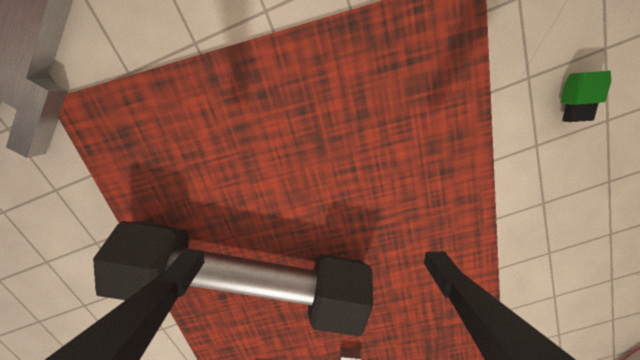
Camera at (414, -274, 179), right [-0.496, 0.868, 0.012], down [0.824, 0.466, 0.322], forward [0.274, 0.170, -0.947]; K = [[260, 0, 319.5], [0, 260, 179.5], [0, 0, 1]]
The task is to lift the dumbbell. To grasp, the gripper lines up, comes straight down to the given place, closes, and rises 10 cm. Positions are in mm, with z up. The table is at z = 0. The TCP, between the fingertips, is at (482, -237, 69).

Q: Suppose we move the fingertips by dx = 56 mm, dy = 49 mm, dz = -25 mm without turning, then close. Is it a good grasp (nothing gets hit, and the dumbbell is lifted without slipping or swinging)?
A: No

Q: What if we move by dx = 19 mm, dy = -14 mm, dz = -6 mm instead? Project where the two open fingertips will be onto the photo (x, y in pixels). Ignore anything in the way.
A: (171, 265) and (377, 266)

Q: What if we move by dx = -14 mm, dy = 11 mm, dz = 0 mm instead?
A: (236, 243) and (459, 244)

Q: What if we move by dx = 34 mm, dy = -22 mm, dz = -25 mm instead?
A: (165, 258) and (345, 259)

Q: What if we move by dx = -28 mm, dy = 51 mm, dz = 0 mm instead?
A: (322, 258) and (538, 259)
